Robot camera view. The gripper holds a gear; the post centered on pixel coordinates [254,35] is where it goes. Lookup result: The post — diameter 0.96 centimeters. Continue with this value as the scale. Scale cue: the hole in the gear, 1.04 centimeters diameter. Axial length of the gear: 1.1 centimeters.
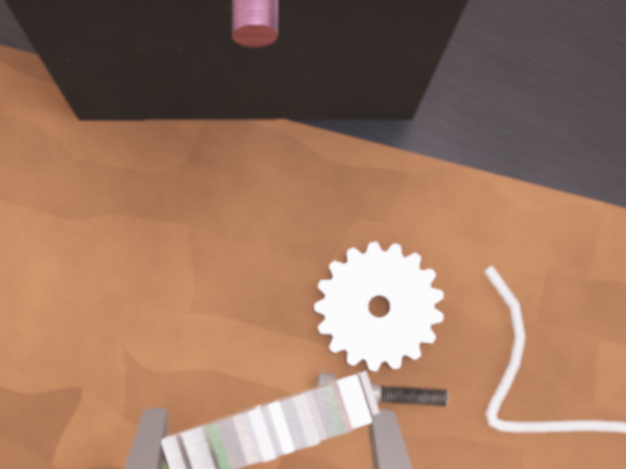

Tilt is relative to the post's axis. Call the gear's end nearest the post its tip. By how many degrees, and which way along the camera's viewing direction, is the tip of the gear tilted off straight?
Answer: 2.5° toward the camera
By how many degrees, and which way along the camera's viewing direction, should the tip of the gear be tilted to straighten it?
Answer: 2.5° away from the camera
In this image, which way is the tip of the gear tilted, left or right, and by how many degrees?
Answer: Left, 18.6 degrees
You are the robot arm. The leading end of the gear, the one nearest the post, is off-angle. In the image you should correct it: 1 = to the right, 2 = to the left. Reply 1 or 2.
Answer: 1
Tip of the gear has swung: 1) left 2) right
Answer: 1
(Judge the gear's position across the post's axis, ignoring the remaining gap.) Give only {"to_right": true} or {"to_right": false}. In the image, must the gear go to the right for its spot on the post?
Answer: {"to_right": false}
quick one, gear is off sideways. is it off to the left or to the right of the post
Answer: to the right
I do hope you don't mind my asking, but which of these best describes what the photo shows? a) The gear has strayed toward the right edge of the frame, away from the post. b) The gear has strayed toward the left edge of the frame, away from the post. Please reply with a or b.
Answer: a
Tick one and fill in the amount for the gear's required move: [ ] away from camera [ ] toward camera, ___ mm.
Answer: Toward camera, 22.7 mm
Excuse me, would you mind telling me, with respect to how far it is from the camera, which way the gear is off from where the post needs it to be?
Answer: Too far from the camera
